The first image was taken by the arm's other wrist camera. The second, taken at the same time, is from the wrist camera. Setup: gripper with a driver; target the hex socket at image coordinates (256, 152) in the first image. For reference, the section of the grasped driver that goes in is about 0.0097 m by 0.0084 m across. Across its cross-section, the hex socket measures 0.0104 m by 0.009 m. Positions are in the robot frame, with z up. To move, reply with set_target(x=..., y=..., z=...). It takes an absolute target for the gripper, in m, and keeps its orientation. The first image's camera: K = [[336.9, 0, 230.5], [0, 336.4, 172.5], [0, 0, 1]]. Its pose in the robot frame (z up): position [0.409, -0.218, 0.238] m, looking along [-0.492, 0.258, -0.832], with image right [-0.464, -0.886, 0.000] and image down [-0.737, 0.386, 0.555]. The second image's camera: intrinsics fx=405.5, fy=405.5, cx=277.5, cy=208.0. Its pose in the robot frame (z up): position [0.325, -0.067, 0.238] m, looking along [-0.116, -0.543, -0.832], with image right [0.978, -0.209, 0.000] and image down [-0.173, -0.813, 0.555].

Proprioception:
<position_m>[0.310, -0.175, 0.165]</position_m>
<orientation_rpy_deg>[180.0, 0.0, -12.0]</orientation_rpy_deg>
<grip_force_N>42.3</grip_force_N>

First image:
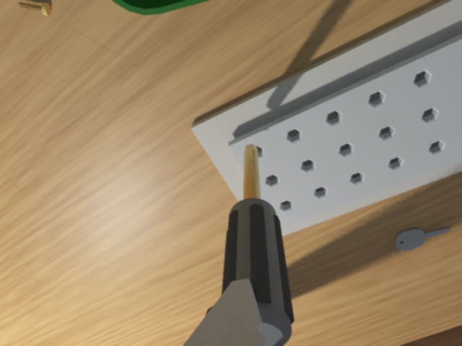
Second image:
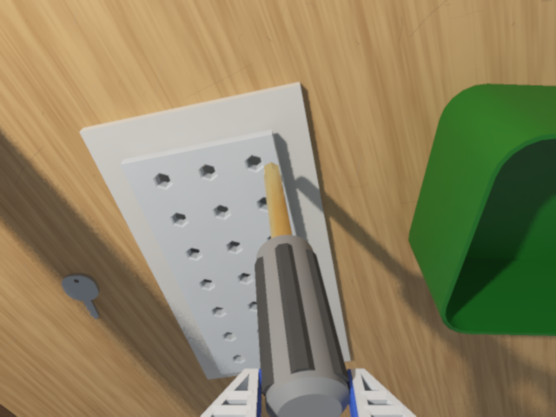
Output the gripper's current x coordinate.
0.310
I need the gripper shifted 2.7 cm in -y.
set_target(x=0.310, y=-0.202, z=0.165)
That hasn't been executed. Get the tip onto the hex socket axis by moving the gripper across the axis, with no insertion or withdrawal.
set_target(x=0.299, y=-0.176, z=0.165)
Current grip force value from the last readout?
42.3 N
